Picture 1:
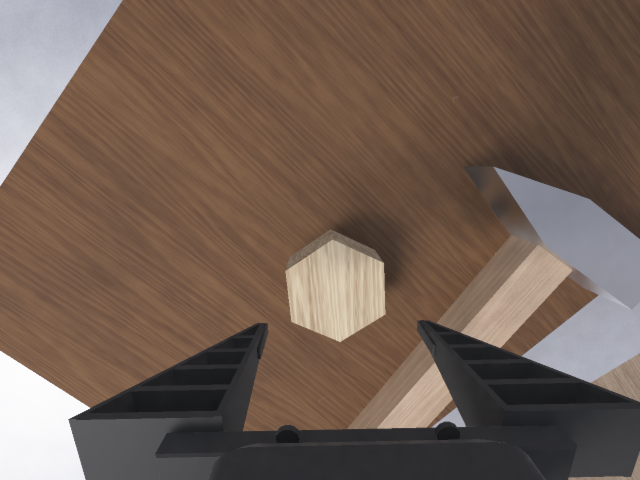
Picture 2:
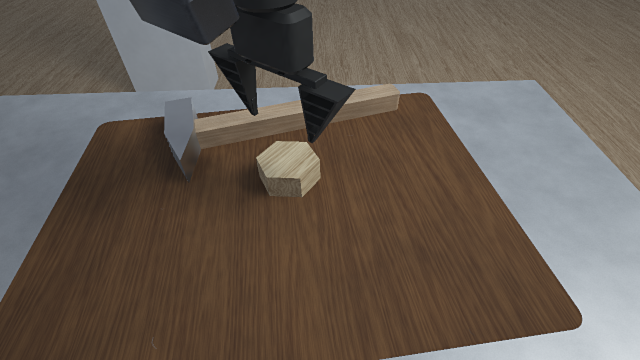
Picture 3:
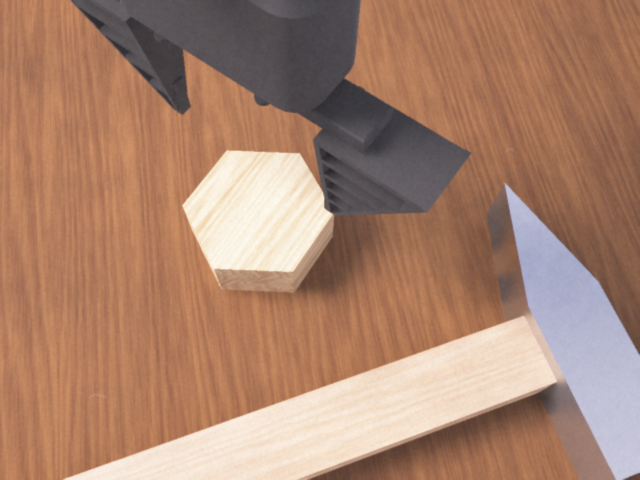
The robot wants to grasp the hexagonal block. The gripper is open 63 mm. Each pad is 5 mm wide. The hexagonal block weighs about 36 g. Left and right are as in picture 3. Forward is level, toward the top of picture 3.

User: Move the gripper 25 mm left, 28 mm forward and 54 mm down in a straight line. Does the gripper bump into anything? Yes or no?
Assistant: Yes
